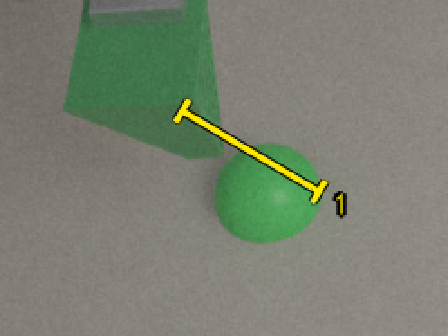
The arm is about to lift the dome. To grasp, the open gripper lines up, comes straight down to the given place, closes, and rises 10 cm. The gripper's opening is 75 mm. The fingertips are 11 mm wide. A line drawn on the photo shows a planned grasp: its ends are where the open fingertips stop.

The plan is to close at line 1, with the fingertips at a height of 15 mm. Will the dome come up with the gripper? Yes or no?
No
